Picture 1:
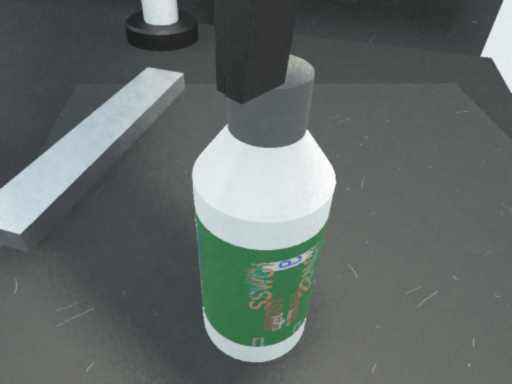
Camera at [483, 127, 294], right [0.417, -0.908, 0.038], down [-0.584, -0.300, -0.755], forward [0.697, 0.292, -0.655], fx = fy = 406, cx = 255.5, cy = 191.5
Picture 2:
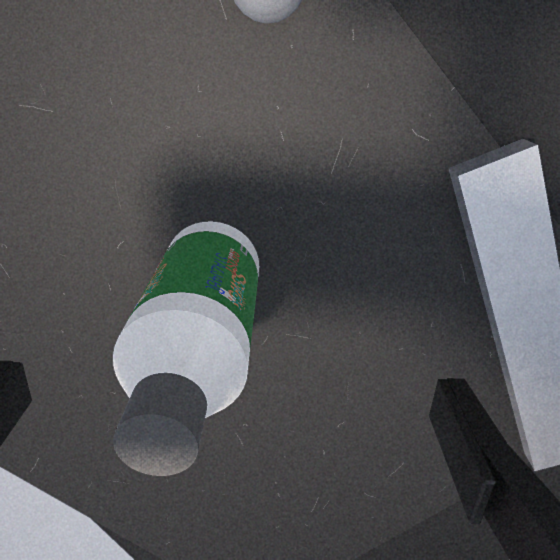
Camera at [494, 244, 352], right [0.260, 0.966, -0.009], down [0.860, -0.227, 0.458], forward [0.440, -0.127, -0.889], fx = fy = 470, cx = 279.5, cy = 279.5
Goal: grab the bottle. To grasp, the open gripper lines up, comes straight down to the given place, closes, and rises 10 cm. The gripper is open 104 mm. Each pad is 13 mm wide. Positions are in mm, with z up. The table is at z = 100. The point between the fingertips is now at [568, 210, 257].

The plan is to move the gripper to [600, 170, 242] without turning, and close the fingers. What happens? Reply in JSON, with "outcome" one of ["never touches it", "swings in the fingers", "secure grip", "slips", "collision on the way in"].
{"outcome": "never touches it"}

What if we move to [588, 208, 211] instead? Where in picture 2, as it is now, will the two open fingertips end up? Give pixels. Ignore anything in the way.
[111, 343] and [397, 354]

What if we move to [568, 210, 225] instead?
[77, 315] and [404, 328]
